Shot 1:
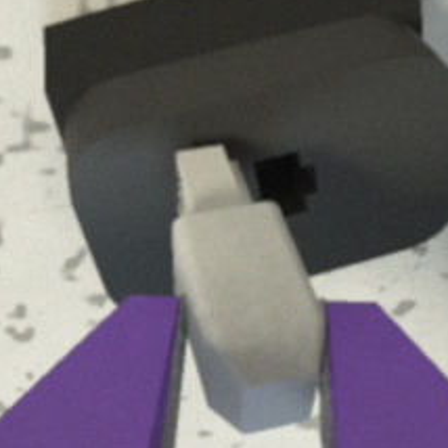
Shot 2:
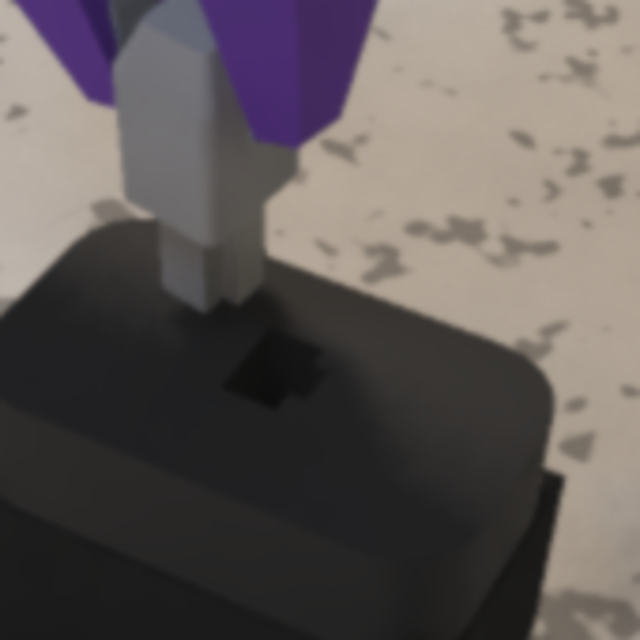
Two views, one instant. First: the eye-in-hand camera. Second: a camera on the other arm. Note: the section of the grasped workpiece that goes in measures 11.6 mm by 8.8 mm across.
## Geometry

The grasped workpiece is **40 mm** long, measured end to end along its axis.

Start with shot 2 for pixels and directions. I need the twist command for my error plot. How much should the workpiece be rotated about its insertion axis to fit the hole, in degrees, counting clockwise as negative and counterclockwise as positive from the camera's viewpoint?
10°
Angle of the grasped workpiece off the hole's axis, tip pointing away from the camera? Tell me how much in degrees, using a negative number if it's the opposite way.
8
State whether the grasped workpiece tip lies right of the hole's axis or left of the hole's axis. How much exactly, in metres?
0.0074 m left
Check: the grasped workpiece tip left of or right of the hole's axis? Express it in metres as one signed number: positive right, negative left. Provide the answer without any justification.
-0.0074
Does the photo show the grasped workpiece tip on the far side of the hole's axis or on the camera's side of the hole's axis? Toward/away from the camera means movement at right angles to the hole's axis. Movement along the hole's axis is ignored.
far side
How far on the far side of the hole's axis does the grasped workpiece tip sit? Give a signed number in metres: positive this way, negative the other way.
0.0130
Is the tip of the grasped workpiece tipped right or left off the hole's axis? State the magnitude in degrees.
3° right
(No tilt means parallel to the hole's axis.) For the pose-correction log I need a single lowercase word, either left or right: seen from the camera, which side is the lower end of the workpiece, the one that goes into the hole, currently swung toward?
right
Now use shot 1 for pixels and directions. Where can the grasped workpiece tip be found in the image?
[199, 177]
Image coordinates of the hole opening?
[281, 187]
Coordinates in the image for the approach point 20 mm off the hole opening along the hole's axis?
[318, 267]
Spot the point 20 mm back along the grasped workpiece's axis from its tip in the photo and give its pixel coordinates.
[233, 276]
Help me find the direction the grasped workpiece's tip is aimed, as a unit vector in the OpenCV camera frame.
[-0.28, -0.75, 0.60]
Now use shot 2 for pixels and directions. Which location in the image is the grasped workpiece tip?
[215, 274]
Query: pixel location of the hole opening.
[273, 368]
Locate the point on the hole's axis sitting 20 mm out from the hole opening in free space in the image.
[281, 233]
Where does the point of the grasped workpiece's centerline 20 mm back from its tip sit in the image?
[210, 153]
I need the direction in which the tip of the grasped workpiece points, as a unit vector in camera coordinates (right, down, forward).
[-0.02, 0.63, 0.78]
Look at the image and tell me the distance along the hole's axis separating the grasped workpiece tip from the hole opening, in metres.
0.0031
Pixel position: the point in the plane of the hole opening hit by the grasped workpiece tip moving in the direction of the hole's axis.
[214, 293]
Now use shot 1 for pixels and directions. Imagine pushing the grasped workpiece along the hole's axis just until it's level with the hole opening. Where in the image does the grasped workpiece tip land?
[195, 166]
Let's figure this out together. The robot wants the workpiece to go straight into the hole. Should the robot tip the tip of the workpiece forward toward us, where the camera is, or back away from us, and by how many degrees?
Back away from us, 8 degrees.
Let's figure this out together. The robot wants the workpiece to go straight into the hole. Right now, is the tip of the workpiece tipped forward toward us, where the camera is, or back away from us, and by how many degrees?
Forward toward us, 8 degrees.
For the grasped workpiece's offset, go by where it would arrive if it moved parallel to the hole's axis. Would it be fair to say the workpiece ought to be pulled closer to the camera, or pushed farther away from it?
pushed
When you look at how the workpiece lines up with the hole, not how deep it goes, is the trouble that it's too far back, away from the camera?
No
